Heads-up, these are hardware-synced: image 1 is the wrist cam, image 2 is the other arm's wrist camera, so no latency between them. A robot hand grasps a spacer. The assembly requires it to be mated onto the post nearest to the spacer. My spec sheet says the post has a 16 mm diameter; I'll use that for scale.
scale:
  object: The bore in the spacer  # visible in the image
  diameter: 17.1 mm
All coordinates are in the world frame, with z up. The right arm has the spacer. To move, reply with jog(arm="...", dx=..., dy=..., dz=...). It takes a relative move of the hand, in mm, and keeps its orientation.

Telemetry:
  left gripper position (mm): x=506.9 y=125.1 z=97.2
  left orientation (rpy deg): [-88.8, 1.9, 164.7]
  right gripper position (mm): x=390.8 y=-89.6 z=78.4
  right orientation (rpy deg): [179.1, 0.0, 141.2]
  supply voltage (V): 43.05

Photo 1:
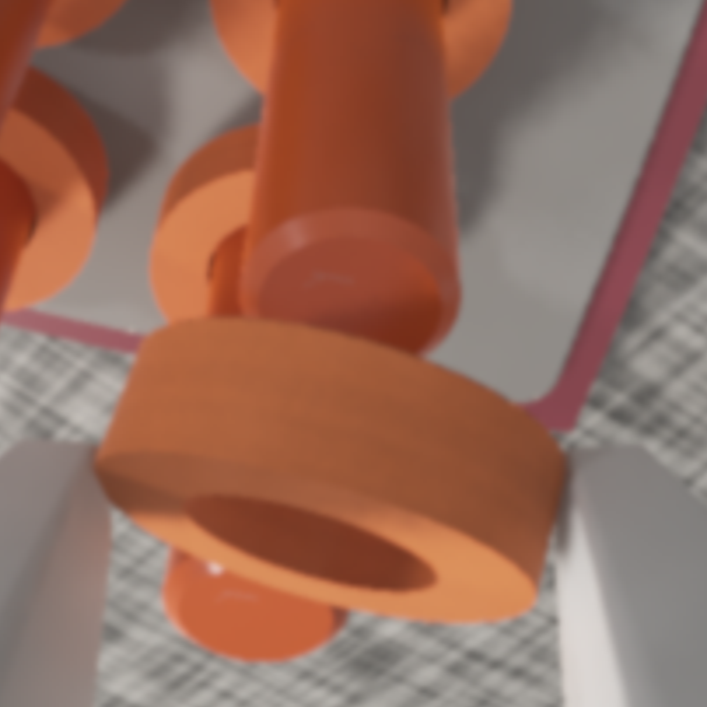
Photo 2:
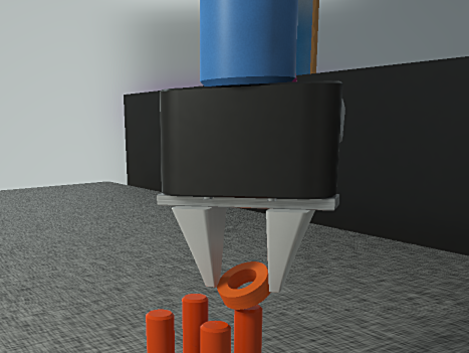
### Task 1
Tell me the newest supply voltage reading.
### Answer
43.05 V

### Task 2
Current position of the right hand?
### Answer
x=390.8 y=-89.6 z=78.4

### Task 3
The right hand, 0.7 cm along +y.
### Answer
jog(arm="right", dx=0.0, dy=7.0, dz=0.0)
